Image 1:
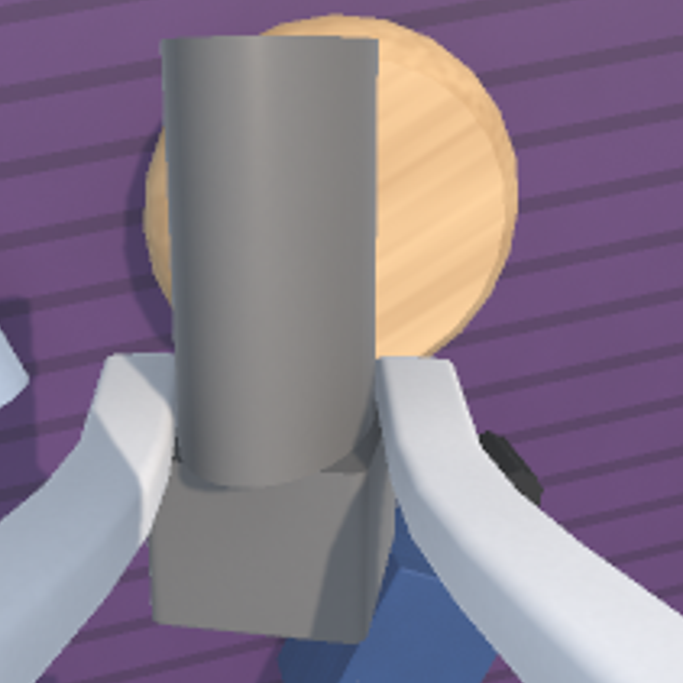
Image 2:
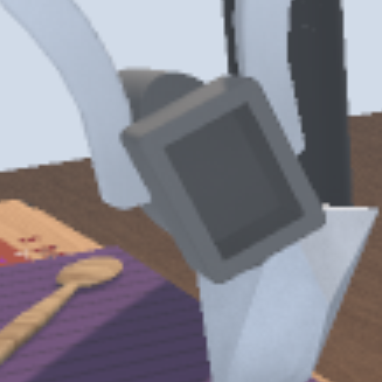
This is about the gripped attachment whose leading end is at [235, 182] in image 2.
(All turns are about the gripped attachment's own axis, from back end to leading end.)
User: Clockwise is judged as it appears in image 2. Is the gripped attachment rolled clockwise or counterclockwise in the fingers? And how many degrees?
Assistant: 13 degrees counterclockwise

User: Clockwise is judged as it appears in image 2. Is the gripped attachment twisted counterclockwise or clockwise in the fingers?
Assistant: counterclockwise
